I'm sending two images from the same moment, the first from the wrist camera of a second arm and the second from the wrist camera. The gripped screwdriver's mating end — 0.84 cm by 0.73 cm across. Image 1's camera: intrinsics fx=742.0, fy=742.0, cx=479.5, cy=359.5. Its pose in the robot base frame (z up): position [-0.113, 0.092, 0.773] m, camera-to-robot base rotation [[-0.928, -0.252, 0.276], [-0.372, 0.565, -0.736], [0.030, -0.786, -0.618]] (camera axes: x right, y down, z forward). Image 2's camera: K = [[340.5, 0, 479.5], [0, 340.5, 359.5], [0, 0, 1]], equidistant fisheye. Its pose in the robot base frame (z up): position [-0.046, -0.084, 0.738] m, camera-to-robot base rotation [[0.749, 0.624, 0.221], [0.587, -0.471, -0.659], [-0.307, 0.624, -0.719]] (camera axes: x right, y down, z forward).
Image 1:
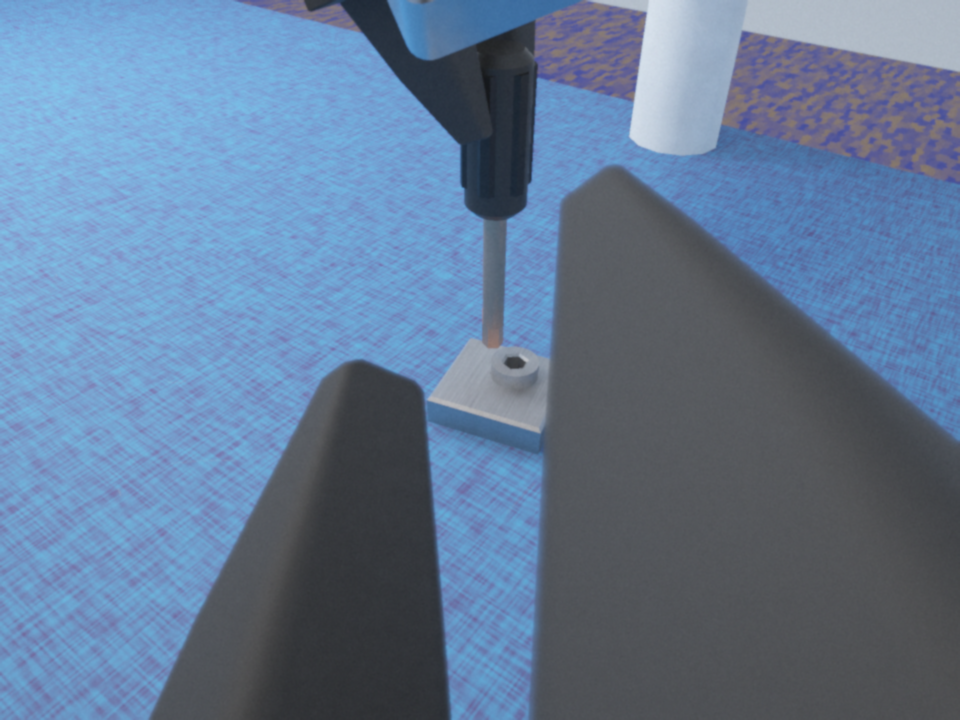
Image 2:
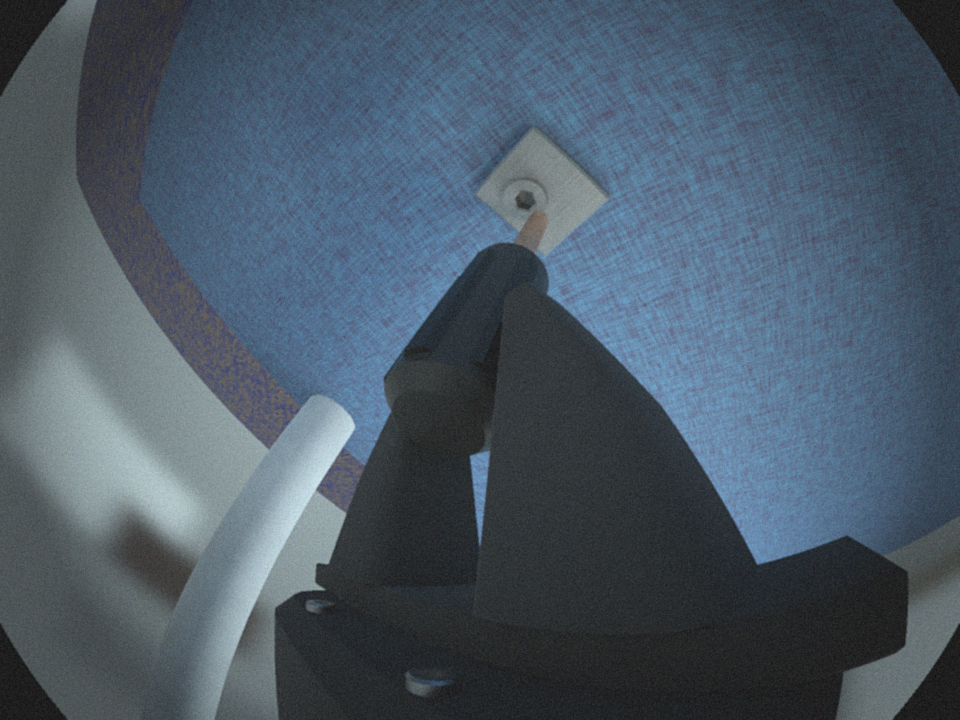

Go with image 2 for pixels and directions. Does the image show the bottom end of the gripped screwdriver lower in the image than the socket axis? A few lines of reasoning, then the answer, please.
Tip at [539, 218], socket at [524, 201]
Gap along the axis ≈ 6.0 mm
Pushed straight in, it lands at [541, 215]
Its miss has a component of 12.1 px down in the image
Scale that way ≈ 2.14 px/mm
Offset = 12.1 / 2.14 = 5.7 mm
Answer: yes
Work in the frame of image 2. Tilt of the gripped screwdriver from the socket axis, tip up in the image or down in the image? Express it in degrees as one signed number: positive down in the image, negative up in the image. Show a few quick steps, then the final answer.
Tip at [539, 218]
50 mm back along its center line: [516, 263]
If it were straight, that would be at [512, 264]
The difference has a component of 1.1 px up in the image
At about 3.04 px/mm, that's 1.1 / 3.04 = 0.4 mm
Its tail end leans asin(0.4 / 50) = 0° that way
Answer: 0
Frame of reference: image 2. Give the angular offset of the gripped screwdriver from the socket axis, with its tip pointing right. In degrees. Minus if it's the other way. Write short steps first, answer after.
Tip at [539, 218]
50 mm back along its center line: [516, 263]
If it were straight, that would be at [512, 264]
The difference has a component of 4.4 px right
At about 3.33 px/mm, that's 4.4 / 3.33 = 1.3 mm
Its tail end leans asin(1.3 / 50) = 1° that way, so its tip points left
Answer: -1
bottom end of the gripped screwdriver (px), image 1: [492, 343]
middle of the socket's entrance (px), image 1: [515, 361]
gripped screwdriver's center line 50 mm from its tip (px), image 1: [494, 231]
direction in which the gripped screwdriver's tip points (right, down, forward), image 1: [-0.01, 0.78, 0.63]
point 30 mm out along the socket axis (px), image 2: [508, 219]
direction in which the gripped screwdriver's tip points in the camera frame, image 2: [0.28, -0.62, 0.73]
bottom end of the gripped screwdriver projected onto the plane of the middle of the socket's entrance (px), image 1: [491, 355]
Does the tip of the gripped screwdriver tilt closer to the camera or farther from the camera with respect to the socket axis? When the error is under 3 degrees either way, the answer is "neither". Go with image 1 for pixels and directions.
neither
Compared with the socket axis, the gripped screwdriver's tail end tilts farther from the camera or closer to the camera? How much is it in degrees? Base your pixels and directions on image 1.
closer, 1 degree
